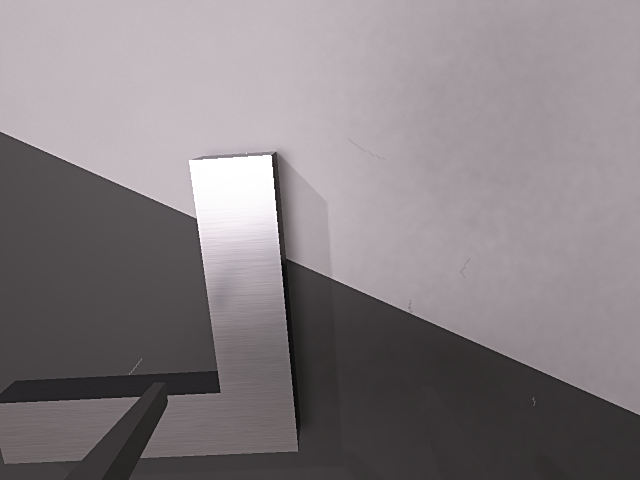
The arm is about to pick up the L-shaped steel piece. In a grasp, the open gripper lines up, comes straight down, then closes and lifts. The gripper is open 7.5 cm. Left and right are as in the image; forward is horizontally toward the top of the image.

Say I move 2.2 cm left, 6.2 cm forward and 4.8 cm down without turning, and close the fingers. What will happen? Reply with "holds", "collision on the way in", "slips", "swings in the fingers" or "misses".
swings in the fingers

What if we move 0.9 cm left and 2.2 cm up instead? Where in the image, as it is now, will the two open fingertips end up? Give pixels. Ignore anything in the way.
(102, 440) and (399, 445)

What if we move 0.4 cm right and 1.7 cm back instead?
(185, 440) and (431, 444)
